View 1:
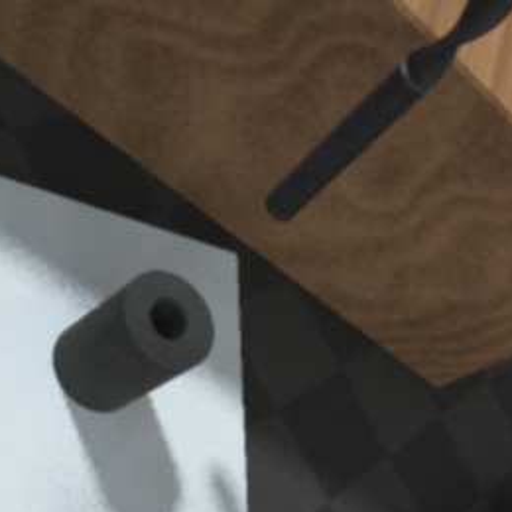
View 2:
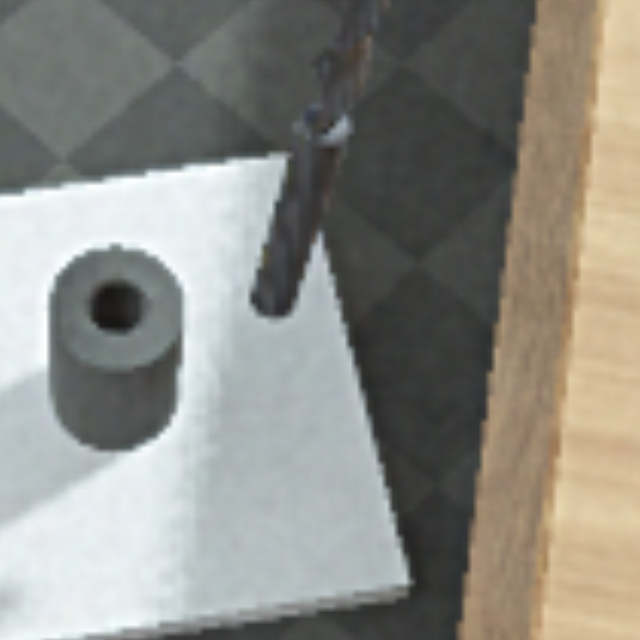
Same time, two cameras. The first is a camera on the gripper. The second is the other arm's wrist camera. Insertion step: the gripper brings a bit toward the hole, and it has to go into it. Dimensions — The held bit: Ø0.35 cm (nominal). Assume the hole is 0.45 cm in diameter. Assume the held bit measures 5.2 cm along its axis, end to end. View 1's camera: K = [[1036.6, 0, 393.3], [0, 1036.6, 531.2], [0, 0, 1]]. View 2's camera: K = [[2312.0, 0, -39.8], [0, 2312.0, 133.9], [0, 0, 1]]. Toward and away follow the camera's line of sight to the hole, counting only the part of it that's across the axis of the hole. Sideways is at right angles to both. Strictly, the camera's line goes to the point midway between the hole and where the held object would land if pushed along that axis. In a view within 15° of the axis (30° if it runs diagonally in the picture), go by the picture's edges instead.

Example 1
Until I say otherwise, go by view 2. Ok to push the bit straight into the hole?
Not yet. Swing the bit's tail end 5° left and 5° towards the camera, pivoting on its leading end. Move the bit 12 mm left and 4 mm away from the camera. Then slide it straight in.
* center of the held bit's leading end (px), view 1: [276, 209]
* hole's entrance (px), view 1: [170, 319]
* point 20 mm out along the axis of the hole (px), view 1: [282, 247]
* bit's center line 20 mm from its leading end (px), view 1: [393, 96]
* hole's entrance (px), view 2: [116, 306]
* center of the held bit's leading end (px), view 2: [272, 302]
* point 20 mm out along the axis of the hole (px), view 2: [119, 182]
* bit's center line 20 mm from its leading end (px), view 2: [317, 150]
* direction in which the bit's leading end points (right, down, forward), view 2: [-0.04, 0.58, 0.82]
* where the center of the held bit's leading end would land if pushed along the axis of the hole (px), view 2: [262, 363]
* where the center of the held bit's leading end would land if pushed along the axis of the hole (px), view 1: [220, 248]
